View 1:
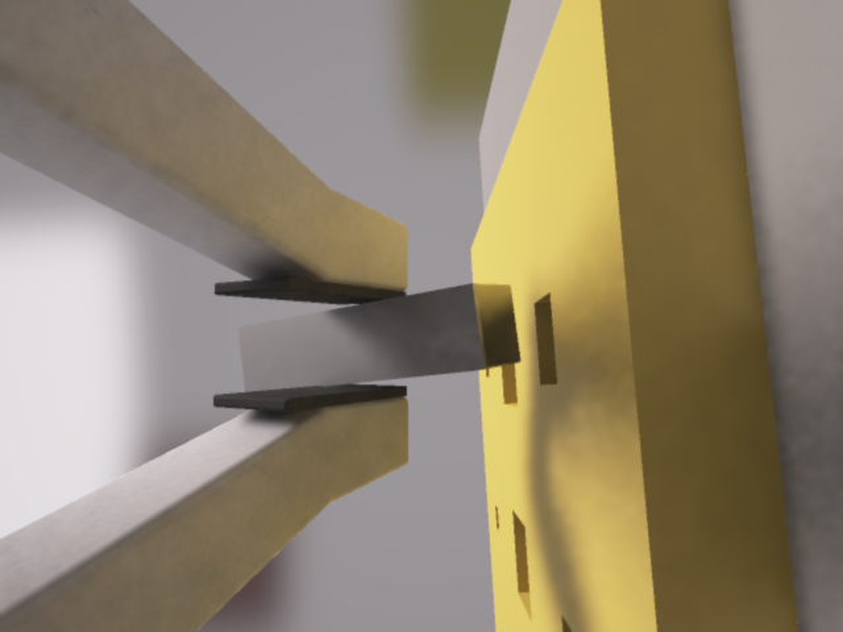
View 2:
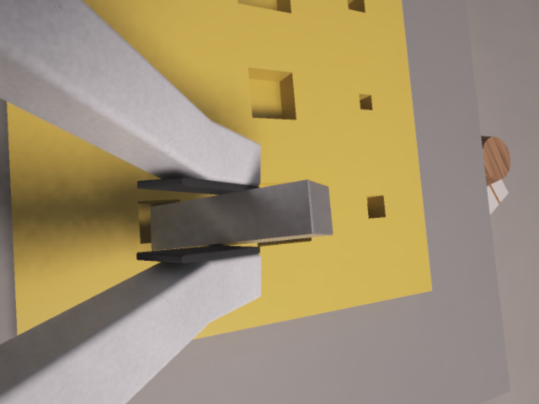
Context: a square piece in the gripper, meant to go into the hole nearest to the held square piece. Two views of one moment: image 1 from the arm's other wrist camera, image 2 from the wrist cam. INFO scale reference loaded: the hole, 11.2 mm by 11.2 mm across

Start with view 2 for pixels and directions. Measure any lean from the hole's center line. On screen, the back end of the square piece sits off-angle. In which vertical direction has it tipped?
Up
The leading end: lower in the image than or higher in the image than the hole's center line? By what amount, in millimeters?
Lower, 2 mm
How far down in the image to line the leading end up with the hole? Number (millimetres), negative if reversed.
-2
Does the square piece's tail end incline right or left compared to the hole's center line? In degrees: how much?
Right, 33 degrees
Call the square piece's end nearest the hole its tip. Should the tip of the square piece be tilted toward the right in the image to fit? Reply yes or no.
yes
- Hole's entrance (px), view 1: (544, 341)
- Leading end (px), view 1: (499, 324)
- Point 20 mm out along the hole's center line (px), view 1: (389, 350)
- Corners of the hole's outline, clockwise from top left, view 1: (534, 303), (550, 291), (557, 385), (540, 384)
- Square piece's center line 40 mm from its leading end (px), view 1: (278, 356)
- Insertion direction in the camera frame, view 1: [1.00, -0.06, 0.01]
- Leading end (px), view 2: (165, 229)
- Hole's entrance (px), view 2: (160, 221)
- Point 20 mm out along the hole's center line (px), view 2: (180, 216)
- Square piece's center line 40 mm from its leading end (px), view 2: (308, 210)
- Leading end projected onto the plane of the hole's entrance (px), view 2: (160, 230)
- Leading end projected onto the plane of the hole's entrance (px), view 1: (543, 322)
